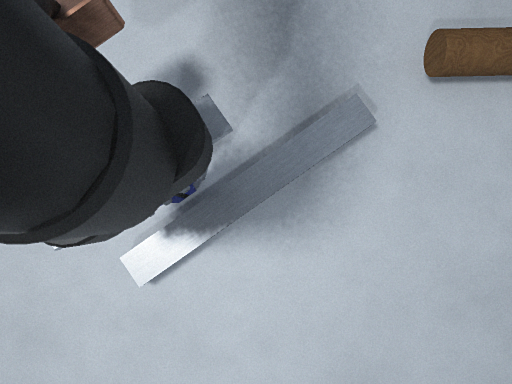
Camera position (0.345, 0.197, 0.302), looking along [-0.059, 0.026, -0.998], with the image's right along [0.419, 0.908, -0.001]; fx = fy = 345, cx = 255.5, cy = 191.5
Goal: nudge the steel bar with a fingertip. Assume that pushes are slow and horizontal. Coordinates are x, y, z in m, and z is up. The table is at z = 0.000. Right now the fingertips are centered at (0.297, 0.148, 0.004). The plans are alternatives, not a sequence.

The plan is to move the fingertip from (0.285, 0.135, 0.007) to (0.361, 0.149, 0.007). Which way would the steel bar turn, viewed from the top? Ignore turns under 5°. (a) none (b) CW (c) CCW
c

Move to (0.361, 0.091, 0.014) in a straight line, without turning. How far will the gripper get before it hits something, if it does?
About 0.019 m

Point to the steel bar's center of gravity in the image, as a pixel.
(250, 189)

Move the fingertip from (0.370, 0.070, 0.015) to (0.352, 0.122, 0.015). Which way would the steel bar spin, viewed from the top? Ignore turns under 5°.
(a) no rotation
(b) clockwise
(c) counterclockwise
a

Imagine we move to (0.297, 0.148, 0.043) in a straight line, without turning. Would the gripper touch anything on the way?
No.

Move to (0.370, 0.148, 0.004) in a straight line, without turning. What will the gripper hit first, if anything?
The steel bar

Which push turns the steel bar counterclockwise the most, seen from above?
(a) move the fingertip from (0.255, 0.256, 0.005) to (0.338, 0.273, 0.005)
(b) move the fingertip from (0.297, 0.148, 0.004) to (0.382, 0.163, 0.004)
(b)

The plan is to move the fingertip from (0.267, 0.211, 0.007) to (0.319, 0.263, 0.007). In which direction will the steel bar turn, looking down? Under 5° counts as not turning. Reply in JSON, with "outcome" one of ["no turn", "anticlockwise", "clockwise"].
{"outcome": "clockwise"}

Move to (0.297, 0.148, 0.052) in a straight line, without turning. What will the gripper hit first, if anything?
Nothing

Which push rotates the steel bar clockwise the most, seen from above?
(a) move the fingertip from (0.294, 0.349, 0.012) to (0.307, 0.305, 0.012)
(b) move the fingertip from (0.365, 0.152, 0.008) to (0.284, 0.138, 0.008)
(b)

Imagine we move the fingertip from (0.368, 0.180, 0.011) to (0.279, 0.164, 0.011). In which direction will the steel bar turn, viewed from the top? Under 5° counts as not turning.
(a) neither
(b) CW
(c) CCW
b

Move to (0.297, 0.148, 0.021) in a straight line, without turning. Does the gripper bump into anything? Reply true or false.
false

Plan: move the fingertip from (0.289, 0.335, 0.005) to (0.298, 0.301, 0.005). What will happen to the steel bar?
It slides along with almost no turn.
